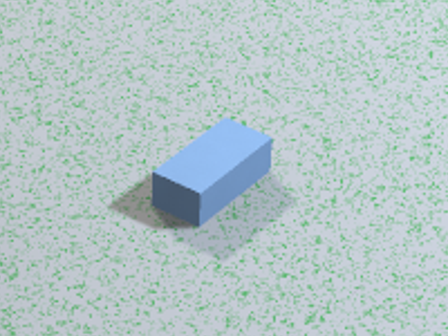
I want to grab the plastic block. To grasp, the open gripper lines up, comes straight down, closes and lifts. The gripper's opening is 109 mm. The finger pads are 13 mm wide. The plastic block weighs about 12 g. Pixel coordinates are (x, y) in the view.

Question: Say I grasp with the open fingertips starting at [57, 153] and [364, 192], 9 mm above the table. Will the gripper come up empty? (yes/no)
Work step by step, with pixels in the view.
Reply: Way in: clear.
The fingers overlap it by 5 mm from their tips.
Width at the pads: 29 mm
Once gripped, the pads press on it head-on.
Weight: about 12 g
Center of mass: [212, 171], 5 mm horizontally from the middle of where it's gripped
The pads can hold that.
Answer: no
